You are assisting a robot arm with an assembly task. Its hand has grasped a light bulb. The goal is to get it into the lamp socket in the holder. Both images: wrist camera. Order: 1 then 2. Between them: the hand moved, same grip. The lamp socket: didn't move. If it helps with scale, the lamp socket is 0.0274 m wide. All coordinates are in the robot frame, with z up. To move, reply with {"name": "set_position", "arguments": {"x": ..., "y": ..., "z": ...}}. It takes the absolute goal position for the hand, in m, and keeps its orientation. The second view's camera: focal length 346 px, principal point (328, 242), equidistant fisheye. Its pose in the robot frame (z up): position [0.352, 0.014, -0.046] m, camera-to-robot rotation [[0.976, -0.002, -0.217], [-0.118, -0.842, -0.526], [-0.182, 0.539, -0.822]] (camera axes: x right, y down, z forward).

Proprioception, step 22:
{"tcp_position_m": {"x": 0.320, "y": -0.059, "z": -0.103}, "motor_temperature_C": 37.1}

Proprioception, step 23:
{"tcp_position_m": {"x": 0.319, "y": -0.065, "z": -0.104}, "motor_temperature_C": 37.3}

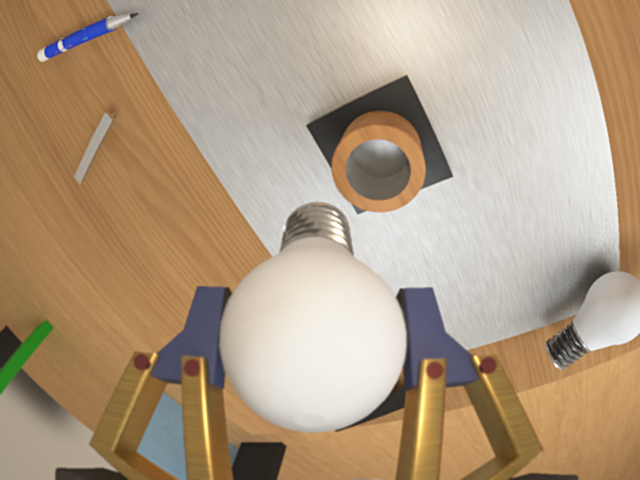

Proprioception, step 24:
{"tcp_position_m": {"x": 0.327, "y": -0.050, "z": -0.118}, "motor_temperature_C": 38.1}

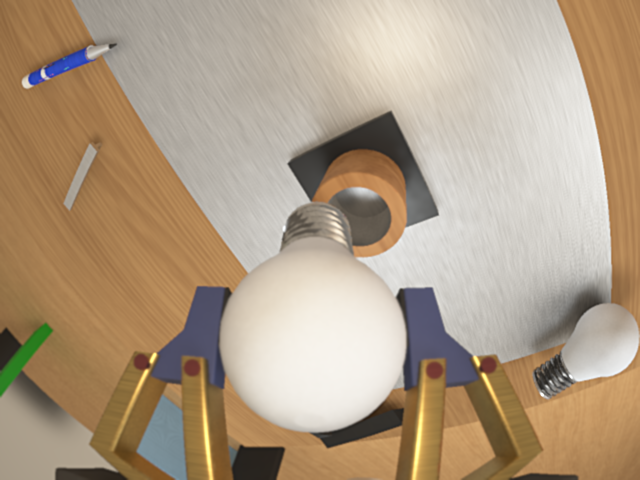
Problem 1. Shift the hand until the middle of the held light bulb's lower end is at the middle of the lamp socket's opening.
{"name": "set_position", "arguments": {"x": 0.341, "y": -0.051, "z": -0.129}}
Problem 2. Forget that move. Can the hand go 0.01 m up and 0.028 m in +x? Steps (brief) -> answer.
Now at {"x": 0.327, "y": -0.050, "z": -0.118}
Move by {"x": 0.028, "y": 0.000, "z": 0.010}
x: 0.327 + 0.028 = 0.355
y: -0.050 + 0.000 = -0.050
z: -0.118 + 0.010 = -0.108
Answer: {"name": "set_position", "arguments": {"x": 0.355, "y": -0.050, "z": -0.108}}
